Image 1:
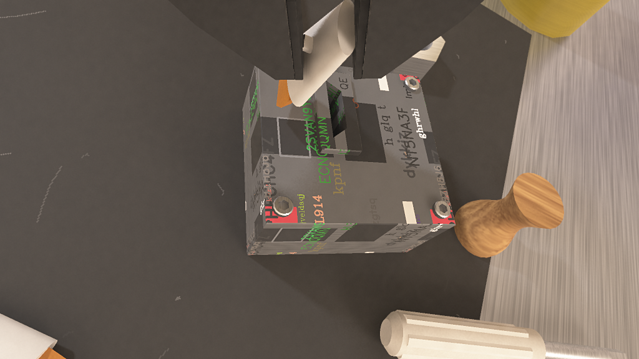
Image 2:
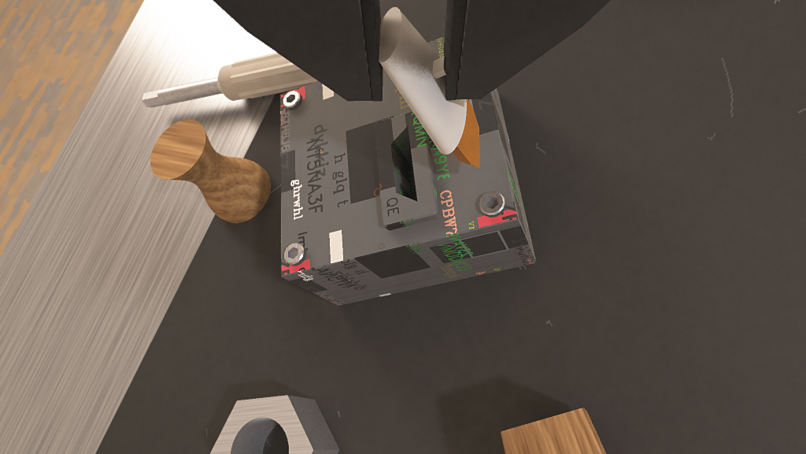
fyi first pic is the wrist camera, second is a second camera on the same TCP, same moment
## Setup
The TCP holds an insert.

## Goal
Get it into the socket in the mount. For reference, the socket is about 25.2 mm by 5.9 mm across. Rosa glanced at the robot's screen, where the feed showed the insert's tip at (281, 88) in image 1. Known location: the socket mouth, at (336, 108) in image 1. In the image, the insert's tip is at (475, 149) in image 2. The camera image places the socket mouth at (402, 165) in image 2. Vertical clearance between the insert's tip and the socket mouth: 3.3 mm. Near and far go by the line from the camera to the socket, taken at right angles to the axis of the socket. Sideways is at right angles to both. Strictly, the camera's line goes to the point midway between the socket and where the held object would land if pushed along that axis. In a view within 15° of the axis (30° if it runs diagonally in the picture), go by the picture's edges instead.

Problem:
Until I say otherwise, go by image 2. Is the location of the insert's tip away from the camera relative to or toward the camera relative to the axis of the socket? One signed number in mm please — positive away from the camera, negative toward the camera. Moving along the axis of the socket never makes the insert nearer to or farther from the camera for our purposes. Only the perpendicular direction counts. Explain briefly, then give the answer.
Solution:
Image 2: bottom at (475, 149), socket at (402, 165)
Image 1: bottom at (281, 88), socket at (336, 108)
Let g be the gap along the axis, d the offset away from image 2's camera, and s the offset to the right in image 2
s ≈ 19.2 mm
In image 2 it looks -8.3 mm out along the axis: 0.58 g + 0.81 d - 0.09 s = -8.3
In image 1 it looks -4.3 mm out along the axis: 0.66 g - 0.47 d - 0.59 s = -4.3
Solving: g = 3.2 mm, d = -10.4 mm
Answer: -10.4
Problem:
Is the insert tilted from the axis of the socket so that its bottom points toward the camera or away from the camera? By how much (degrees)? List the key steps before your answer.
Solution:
Bottom at (475, 149)
30 mm back along its center line: (416, 71)
If it were straight, that would be at (443, 80)
The difference has a component of 26.3 px away from the camera
At about 3.46 px/mm, that's 26.3 / 3.46 = 7.6 mm
Its top leans asin(7.6 / 30) = 15° that way, so its bottom points toward the camera
Answer: toward, 15°
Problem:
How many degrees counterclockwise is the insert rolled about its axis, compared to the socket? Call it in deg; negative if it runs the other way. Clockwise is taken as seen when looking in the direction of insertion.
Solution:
-6
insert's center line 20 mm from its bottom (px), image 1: (308, 62)
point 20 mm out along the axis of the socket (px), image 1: (357, 74)
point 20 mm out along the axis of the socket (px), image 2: (375, 128)
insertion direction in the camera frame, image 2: [0.35, 0.36, 0.86]
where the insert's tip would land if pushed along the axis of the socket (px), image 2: (478, 155)
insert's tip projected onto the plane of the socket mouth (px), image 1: (279, 94)
